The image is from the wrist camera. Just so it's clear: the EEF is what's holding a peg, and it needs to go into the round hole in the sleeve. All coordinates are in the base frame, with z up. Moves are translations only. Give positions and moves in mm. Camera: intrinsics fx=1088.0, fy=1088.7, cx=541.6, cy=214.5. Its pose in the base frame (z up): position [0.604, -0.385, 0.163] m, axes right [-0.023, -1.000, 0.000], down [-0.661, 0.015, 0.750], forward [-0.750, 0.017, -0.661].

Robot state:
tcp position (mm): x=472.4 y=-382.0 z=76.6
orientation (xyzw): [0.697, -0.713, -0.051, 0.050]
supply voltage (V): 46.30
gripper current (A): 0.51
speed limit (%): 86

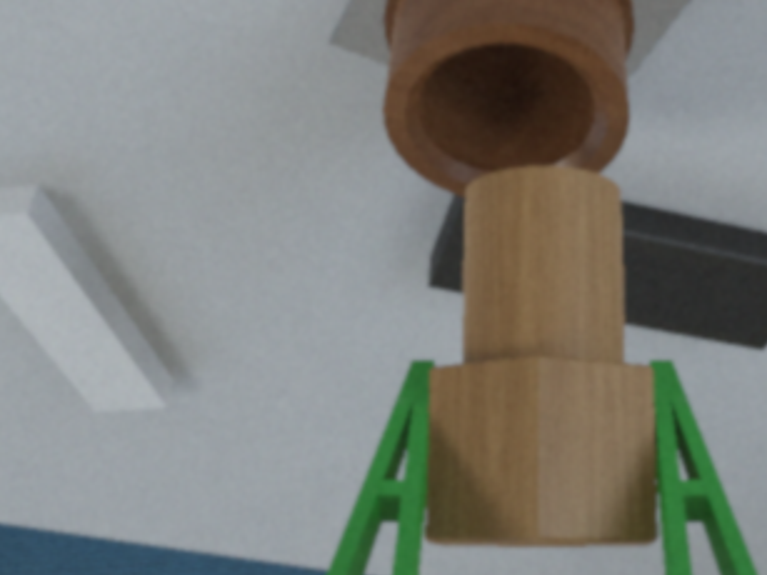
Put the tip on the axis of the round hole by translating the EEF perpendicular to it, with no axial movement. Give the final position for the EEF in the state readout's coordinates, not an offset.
x=472.1 y=-376.1 z=76.6
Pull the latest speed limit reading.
86%
